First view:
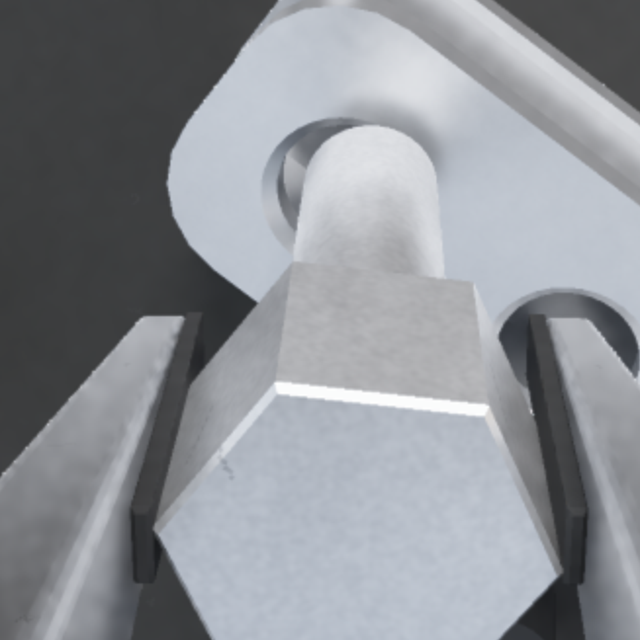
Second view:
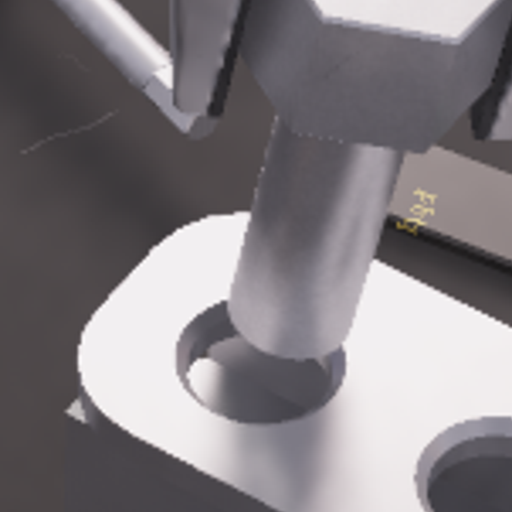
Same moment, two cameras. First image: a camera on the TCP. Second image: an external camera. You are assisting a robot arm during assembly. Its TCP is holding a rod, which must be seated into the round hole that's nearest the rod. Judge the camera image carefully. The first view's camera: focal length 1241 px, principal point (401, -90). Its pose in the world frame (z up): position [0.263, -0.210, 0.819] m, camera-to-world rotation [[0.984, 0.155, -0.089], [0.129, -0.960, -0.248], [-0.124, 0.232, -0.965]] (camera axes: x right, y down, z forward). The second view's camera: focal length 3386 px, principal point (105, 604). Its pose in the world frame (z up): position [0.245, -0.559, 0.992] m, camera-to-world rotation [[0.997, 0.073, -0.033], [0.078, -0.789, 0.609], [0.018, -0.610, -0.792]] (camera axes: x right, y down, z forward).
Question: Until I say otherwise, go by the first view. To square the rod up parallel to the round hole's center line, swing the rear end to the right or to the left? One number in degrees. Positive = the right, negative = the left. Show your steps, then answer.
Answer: Leading end at (370, 179)
50 mm back along its center line: (361, 461)
If it were straight, that would be at (278, 456)
The difference has a component of 80.3 px to the right
At about 12.6 px/mm, that's 80.3 / 12.6 = 6.4 mm
Its rear end leans asin(6.4 / 50) = 7° that way, so its leading end points to the left
Answer: -7

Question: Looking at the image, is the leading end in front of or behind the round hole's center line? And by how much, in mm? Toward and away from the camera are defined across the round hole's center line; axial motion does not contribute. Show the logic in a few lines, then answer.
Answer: The first view: leading end at (370, 179), round hole at (345, 198)
The second view: leading end at (286, 322), round hole at (260, 359)
Let g be the gap along the axis, d the offset away from the first view's camera, and s the offset to the right in the first view
s ≈ 2.1 mm
In the first view it looks -3.0 mm out along the axis: 0.47 g + 0.88 d - 0.01 s = -3.0
In the second view it looks 4.8 mm out along the axis: 0.67 g - 0.73 d - 0.13 s = 4.8
Solving: g = 2.5 mm, d = -4.7 mm
Answer: in front, 4.7 mm
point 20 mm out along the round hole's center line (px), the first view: (314, 284)
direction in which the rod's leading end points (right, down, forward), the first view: [-0.01, -0.24, 0.97]
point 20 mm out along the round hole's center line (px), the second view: (269, 245)
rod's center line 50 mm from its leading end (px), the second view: (373, 17)
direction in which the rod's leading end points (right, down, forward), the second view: [-0.15, 0.61, 0.78]
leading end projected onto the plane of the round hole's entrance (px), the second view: (285, 335)
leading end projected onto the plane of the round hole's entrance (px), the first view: (373, 171)

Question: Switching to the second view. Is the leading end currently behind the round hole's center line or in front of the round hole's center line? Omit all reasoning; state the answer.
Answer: behind

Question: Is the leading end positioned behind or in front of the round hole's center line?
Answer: behind
